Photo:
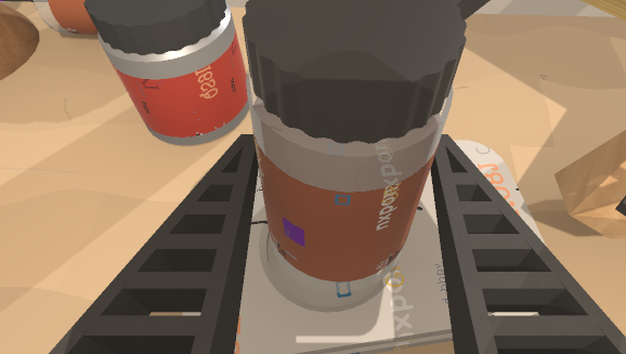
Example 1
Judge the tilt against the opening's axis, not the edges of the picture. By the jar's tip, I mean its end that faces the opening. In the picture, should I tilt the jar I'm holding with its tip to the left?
No

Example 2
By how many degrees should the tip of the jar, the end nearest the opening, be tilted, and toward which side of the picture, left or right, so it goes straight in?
3.1° to the right

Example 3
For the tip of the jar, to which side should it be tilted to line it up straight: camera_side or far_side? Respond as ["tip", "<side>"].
["tip", "far_side"]

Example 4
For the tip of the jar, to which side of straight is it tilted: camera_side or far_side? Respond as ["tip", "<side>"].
["tip", "camera_side"]

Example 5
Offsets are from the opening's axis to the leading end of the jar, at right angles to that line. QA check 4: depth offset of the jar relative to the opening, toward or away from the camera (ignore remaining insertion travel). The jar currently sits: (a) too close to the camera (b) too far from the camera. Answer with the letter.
a

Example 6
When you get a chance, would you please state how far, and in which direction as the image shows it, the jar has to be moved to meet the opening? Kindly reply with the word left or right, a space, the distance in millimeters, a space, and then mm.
left 2 mm

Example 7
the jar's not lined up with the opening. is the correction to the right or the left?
to the left

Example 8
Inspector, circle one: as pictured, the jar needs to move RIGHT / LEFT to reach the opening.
Left
